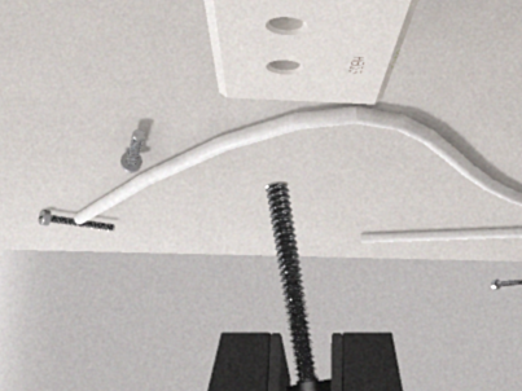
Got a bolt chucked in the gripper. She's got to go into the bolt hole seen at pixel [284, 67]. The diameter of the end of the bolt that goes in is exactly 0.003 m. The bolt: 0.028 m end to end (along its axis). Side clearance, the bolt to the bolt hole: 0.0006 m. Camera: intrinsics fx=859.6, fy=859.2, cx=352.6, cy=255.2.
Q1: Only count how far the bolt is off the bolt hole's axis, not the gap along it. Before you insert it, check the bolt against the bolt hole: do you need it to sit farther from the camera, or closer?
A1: Farther

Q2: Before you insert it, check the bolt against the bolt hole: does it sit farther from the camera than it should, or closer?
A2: Closer

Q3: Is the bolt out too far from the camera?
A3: No

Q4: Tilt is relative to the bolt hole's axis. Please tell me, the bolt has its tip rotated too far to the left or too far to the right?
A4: Too far to the left.

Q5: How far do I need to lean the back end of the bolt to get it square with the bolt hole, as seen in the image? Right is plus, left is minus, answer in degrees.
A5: -10°

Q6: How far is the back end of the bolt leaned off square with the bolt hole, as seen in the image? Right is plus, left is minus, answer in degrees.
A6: 10°

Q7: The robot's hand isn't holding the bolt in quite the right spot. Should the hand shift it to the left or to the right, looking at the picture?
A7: It should shift it to the right.

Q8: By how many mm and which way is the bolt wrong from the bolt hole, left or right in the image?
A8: 1 mm left

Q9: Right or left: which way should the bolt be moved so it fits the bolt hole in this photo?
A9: right
